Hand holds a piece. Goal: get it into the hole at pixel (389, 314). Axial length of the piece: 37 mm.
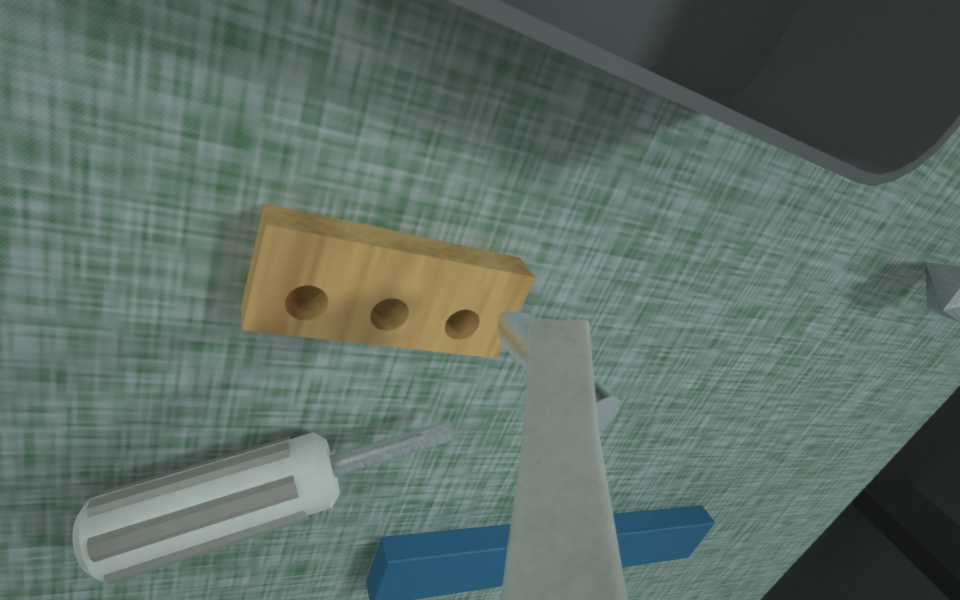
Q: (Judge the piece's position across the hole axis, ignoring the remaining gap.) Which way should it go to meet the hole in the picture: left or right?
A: Left
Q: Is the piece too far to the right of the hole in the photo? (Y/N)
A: Y
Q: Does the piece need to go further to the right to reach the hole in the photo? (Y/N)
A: N
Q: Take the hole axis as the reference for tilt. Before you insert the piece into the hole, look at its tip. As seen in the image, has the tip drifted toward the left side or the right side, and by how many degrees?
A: The left side, 10 degrees
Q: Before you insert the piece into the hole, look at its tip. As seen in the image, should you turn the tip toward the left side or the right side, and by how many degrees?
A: The right side, 10 degrees
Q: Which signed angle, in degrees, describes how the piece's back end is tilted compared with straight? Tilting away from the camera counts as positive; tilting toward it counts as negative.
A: +4°
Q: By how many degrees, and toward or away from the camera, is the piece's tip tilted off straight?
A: 4 degrees, toward the camera.
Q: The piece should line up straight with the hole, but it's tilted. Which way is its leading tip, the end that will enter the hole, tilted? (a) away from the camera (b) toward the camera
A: b
